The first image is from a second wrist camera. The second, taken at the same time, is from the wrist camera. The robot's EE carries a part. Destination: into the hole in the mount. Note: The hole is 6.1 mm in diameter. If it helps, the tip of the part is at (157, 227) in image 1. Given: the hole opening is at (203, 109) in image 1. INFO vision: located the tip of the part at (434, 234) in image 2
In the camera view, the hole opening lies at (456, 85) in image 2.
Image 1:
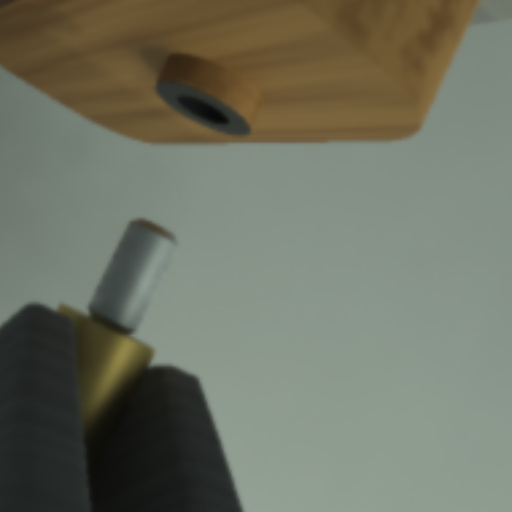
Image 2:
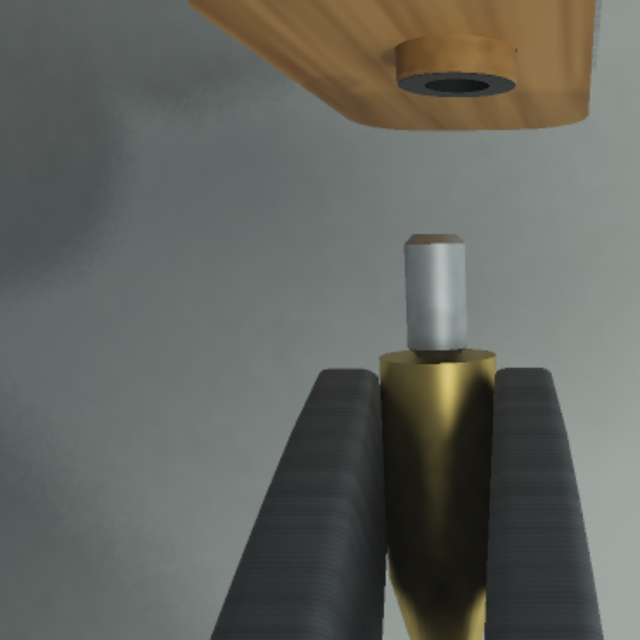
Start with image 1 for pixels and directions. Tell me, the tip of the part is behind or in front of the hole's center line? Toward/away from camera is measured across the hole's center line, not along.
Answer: In front
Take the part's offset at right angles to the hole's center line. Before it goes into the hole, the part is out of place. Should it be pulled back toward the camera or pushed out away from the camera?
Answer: Pushed out
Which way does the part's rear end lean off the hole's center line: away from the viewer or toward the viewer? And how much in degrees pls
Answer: 3° away
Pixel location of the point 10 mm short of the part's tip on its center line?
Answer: (113, 317)
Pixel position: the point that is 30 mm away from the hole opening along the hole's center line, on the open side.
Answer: (83, 369)
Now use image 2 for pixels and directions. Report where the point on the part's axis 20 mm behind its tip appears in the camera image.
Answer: (440, 450)
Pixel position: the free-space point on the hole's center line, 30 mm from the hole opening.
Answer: (462, 404)
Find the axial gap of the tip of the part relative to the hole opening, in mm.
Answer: 13.9
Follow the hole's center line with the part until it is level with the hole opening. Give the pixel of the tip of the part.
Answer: (430, 73)
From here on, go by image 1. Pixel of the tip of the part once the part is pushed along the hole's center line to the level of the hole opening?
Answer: (216, 99)
